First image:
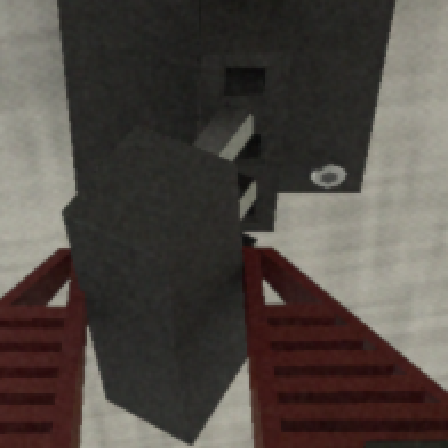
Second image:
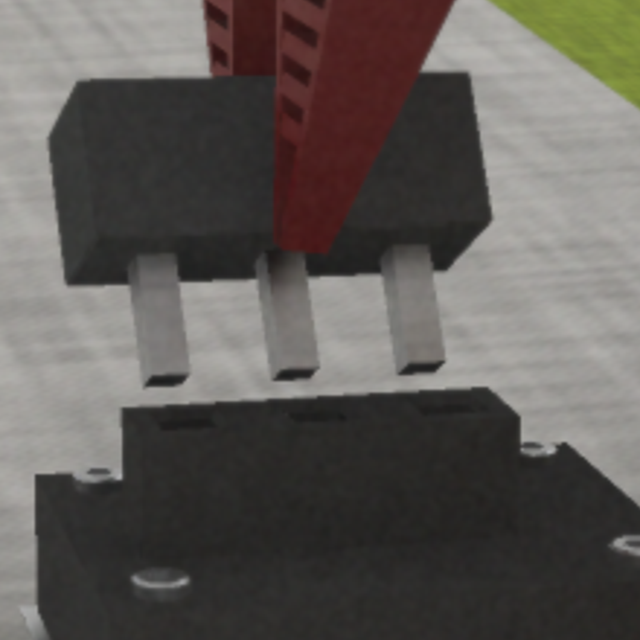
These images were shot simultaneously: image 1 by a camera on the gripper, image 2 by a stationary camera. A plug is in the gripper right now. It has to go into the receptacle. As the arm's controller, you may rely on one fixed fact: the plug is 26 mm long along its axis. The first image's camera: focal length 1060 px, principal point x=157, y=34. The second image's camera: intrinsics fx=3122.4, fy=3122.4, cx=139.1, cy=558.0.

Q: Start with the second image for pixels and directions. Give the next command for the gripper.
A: Swing the plug's tail end 8.2° right and 31.5° to the near side, pivoting on its leading end. Roll it 5.2° clockwise, as seen from its tail end. Shift the plug 2.2 mm right and 0.7 mm to the far side. Then push it straight in.
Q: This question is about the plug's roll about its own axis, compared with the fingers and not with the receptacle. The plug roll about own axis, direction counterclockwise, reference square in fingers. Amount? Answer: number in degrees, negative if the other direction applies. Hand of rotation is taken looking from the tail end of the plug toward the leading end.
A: +5.6
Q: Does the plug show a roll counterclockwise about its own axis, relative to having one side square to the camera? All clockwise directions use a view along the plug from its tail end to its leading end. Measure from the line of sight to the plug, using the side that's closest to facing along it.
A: yes
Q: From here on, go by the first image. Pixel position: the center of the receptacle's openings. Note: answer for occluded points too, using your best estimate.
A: x=241, y=150
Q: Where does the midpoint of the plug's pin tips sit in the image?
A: x=243, y=183
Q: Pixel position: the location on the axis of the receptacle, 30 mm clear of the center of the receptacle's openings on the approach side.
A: x=257, y=358
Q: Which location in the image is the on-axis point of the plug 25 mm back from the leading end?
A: x=136, y=330
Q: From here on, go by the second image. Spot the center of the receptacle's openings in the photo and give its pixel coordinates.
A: x=319, y=411
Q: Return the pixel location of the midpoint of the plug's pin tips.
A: x=295, y=374
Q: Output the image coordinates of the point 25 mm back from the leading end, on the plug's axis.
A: x=258, y=115
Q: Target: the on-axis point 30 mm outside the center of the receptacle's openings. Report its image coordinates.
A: x=322, y=80
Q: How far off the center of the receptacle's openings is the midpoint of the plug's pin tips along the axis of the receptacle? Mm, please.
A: 3.7 mm
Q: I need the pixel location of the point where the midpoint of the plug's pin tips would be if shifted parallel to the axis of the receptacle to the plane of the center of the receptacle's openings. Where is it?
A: x=295, y=413
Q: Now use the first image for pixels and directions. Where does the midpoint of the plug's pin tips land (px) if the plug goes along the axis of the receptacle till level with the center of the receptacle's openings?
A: x=241, y=162
